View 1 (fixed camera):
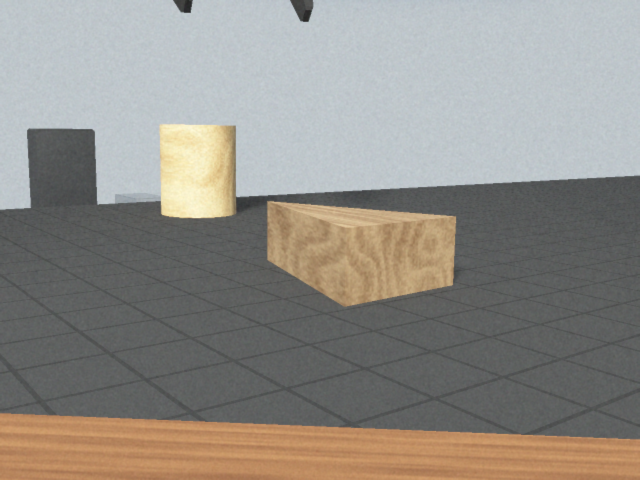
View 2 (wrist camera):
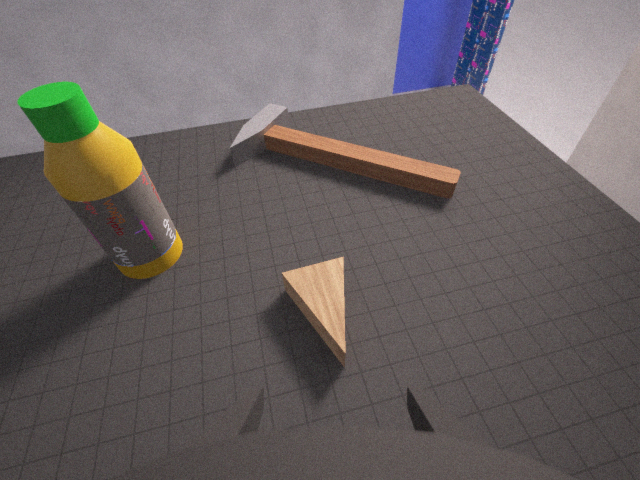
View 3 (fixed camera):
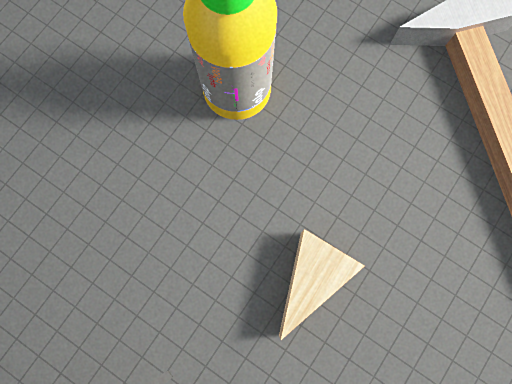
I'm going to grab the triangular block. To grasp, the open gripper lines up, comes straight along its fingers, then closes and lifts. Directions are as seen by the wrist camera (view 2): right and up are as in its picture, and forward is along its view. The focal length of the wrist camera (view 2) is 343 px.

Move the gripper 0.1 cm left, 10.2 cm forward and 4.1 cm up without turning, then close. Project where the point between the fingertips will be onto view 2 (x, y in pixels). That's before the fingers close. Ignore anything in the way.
(325, 252)

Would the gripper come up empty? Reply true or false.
true
